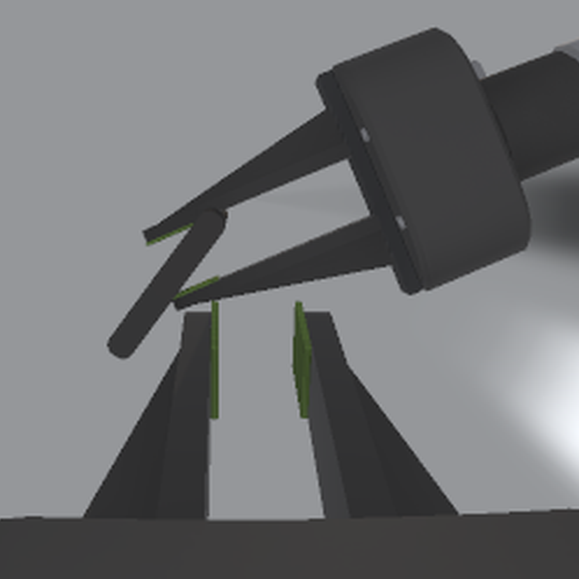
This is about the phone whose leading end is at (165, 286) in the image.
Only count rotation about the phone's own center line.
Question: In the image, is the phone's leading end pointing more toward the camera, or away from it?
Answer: toward

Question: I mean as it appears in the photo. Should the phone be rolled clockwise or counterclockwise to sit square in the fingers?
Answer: clockwise

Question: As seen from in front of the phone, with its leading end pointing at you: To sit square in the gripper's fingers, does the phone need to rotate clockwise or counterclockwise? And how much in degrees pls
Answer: 30° clockwise

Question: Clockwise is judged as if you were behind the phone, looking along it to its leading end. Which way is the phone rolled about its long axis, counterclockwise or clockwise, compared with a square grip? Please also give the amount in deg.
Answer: 30° clockwise

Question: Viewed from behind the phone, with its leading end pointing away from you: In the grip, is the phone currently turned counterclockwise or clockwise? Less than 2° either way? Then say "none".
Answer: clockwise
